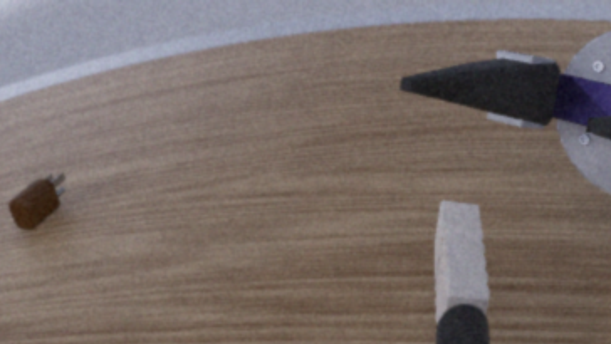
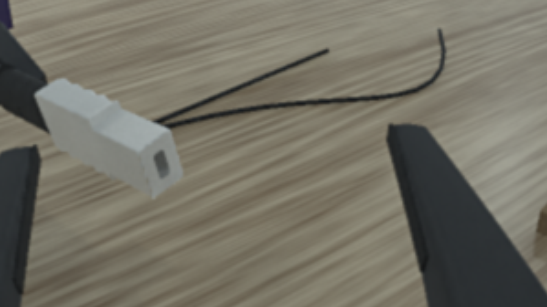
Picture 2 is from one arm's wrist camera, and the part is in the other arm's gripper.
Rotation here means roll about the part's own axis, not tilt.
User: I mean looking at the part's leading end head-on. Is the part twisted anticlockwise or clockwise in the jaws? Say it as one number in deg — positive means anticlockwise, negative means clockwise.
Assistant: 11.9
